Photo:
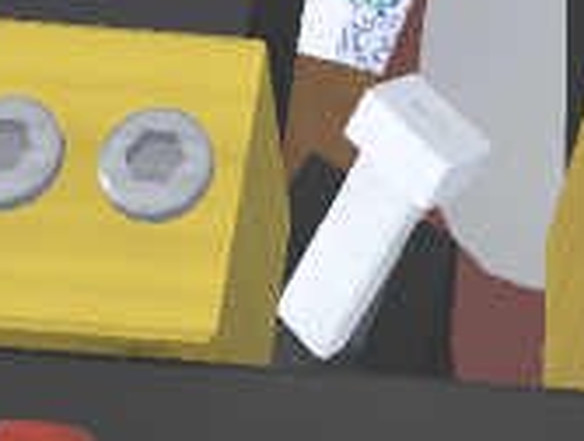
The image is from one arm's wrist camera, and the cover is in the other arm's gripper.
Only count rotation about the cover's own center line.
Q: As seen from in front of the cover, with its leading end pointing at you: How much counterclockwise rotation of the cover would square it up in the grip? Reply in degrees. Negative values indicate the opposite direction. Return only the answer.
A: 17
